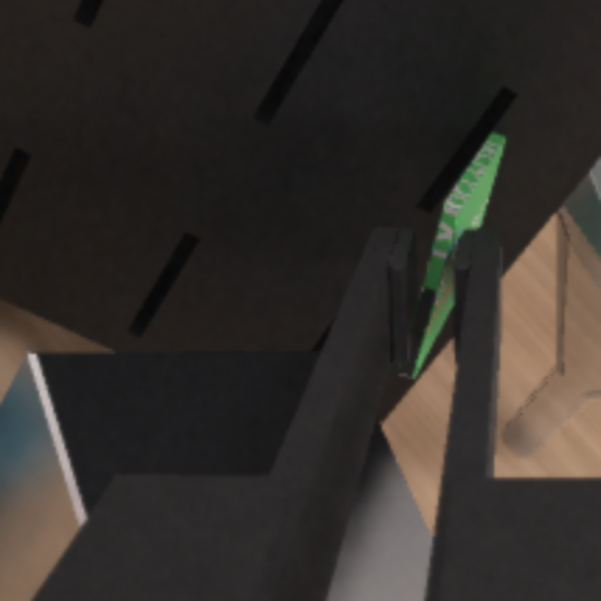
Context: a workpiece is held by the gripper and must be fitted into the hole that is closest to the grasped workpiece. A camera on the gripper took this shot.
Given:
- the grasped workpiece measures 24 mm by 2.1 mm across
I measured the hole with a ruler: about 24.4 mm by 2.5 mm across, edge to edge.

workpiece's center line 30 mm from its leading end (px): (432, 287)

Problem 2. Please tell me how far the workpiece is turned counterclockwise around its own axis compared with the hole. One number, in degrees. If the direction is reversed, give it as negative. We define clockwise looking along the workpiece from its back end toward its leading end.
19

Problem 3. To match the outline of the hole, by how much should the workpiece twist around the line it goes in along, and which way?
Clockwise, 19°.

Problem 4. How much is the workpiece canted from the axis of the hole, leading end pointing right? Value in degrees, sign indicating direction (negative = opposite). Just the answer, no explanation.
9

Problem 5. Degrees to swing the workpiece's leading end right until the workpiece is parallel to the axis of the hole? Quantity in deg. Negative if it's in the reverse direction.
-9
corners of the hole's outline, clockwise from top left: (503, 85), (518, 94), (430, 214), (415, 206)
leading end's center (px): (478, 209)
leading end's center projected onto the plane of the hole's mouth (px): (479, 198)
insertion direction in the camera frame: [0.04, -0.63, 0.78]
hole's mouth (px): (465, 152)

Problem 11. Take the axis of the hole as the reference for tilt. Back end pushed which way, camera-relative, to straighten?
Away from the camera.
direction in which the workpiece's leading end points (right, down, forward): [0.15, -0.39, 0.91]

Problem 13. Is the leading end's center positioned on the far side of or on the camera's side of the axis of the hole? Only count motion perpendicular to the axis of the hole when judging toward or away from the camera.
far side

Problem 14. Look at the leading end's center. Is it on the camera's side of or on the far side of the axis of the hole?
far side

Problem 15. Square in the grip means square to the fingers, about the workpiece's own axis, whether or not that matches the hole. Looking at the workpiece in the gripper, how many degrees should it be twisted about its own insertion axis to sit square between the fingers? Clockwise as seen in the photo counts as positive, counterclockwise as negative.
-16°

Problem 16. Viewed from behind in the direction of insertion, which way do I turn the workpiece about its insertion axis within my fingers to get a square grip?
Anticlockwise
